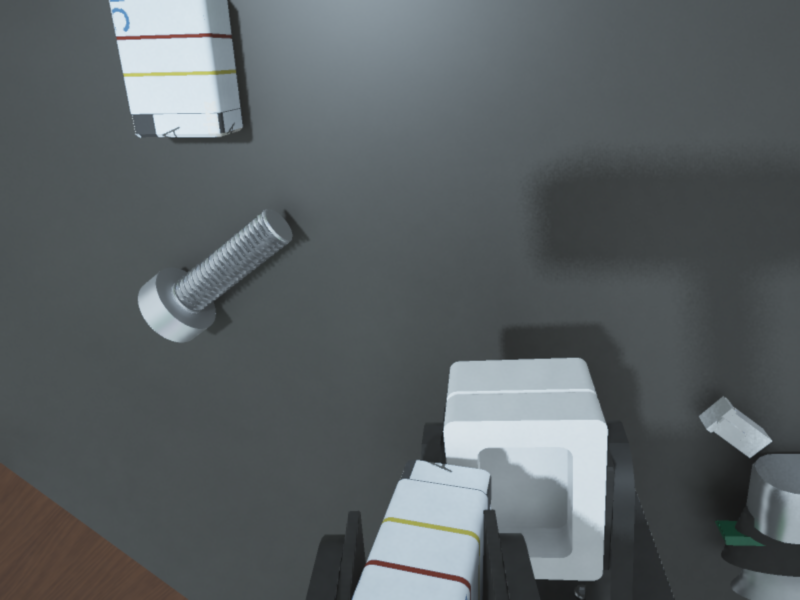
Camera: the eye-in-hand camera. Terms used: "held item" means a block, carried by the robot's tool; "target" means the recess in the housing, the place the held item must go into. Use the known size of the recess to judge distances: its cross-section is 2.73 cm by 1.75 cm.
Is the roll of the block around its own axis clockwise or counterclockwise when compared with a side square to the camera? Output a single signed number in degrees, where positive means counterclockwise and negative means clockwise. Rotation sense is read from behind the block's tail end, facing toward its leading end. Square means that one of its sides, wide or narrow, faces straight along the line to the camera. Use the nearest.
12
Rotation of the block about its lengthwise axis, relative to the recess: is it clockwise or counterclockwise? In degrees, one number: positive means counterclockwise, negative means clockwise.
-4
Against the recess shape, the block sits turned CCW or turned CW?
CW
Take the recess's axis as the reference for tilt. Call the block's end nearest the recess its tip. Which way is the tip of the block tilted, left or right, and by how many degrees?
Right, 8 degrees
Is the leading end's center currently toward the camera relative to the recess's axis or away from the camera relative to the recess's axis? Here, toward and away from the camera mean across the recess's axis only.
Away
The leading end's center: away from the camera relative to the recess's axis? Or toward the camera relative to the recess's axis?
Away
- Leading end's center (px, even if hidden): (449, 515)
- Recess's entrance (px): (526, 504)
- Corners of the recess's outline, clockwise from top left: (476, 447), (573, 447), (572, 558), (484, 556)
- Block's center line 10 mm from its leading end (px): (438, 555)
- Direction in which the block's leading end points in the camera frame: [0.28, -0.40, 0.87]
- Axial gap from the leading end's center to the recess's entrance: 0.0029 m
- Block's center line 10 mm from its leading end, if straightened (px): (446, 555)
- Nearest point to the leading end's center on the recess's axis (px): (527, 515)
